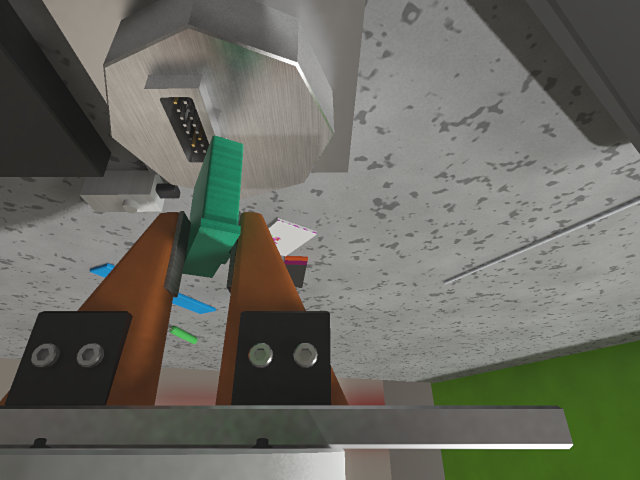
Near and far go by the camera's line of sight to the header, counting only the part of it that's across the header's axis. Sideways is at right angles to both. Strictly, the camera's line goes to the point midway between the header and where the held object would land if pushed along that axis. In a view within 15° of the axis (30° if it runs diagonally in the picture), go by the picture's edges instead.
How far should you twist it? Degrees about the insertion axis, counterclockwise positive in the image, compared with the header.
+27
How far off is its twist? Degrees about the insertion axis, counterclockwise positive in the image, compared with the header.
-27
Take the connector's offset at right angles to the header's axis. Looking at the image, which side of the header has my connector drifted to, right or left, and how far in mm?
Right, 8.1 mm
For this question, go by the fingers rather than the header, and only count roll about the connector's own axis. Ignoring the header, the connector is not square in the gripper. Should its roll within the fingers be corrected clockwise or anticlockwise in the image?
Anticlockwise
